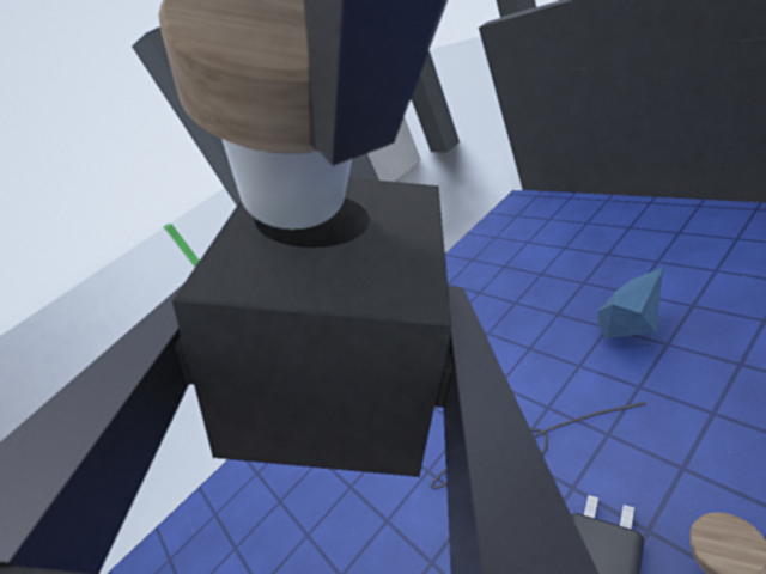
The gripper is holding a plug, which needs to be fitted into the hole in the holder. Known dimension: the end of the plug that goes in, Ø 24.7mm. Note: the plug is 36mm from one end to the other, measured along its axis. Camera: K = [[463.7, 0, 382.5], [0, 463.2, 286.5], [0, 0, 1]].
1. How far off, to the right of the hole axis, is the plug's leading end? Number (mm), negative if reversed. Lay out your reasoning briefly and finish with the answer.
Leading end at (293,190), hole at (313,217)
Gap along the axis ≈ 7.4 mm
Pushed straight in, it lands at (294,221)
Its miss has a component of 18.3 px left
Scale that way ≈ 4.58 px/mm
Offset = 18.3 / 4.58 = 4.0 mm
Answer: -4.0
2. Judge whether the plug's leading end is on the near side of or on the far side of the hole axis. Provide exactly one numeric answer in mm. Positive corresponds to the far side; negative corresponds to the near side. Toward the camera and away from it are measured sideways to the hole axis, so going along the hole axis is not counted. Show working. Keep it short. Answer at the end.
Leading end at (293,190), hole at (313,217)
Gap along the axis ≈ 7.4 mm
Pushed straight in, it lands at (294,221)
Its miss has a component of 4.0 px to the near side
Scale that way ≈ 2.2 px/mm
Offset = 4.0 / 2.2 = 1.8 mm
Answer: -1.8
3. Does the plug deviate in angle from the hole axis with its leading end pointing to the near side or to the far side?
far side
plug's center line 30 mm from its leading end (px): (285,49)
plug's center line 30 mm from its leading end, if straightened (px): (285,28)
